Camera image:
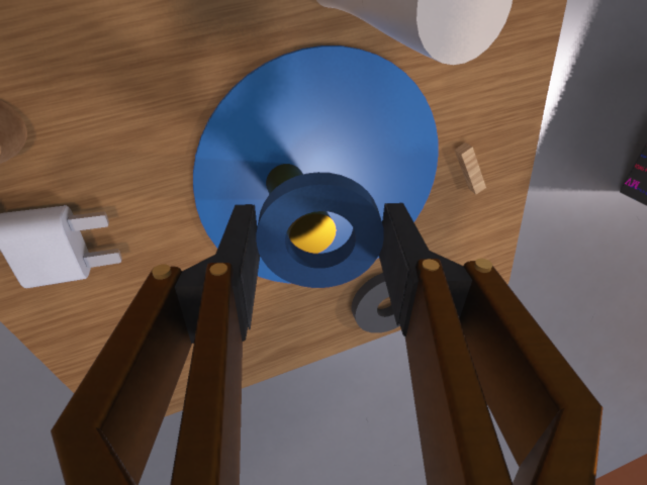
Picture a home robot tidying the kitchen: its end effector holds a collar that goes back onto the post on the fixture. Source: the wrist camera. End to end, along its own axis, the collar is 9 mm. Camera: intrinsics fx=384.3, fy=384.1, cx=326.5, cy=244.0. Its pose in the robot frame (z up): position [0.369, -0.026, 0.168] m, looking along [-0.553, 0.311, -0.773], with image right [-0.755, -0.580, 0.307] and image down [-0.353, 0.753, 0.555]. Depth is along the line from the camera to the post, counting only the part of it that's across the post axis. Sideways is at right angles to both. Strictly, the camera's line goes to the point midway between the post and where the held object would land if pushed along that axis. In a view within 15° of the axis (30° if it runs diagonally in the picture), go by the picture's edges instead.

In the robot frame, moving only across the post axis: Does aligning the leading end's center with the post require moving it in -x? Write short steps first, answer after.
Move right ≈ -4.0 mm, along [-0.50, -0.86, 0.00]
Move away from the camera ≈ 13.8 mm, along [-0.86, 0.50, 0.00]
x: -4.0 × -0.5 + 13.8 × -0.86 = -9.9 mm
Final answer: Yes
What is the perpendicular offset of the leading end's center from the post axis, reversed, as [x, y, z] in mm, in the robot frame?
[-9.9, 10.4, 0.0]
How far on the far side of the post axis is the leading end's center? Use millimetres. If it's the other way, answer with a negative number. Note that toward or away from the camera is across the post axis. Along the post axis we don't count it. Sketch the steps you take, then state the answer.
Leading end at (319, 226), post at (312, 234)
Gap along the axis ≈ 15.7 mm
Pushed straight on, it lands at (308, 207)
Its miss has a component of 26.4 px toward the camera
Scale that way ≈ 1.91 px/mm
Offset = 26.4 / 1.91 = 13.8 mm
Final answer: -13.8
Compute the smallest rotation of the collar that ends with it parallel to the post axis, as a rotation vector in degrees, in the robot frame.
[10, -11, 0]
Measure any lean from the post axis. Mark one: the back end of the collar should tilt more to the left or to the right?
right
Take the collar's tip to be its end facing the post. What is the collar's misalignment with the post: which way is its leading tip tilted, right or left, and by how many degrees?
Right, 14 degrees
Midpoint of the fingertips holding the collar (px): (319, 230)
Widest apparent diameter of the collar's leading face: 121 px
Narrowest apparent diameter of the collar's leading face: 100 px
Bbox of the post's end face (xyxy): [288, 213, 335, 254]
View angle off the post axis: 37 degrees
